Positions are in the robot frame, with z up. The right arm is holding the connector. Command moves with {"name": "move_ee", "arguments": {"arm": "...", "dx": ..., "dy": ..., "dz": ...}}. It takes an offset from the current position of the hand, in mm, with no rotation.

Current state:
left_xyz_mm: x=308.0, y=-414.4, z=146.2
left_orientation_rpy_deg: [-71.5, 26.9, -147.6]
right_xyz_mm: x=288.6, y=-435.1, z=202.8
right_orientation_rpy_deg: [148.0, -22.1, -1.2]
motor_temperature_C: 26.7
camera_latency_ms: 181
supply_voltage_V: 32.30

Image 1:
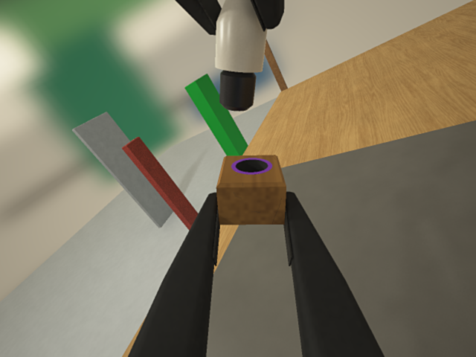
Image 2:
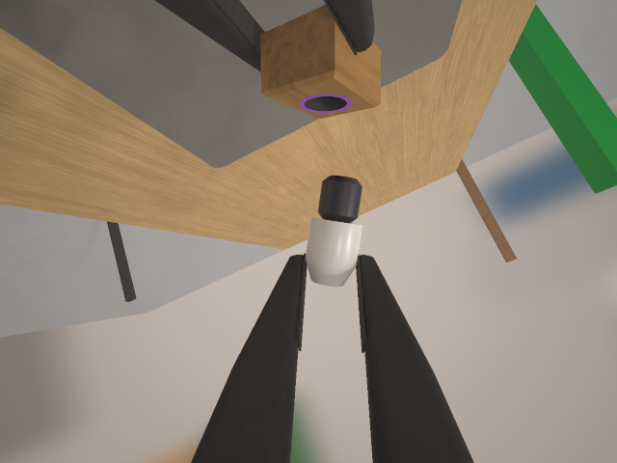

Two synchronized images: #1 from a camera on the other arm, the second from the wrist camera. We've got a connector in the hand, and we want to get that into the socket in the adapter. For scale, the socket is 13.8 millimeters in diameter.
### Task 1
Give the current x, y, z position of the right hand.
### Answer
x=288.6, y=-435.1, z=202.8

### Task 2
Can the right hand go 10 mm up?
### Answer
{"name": "move_ee", "arguments": {"arm": "right", "dx": 0.0, "dy": 0.0, "dz": 10.0}}
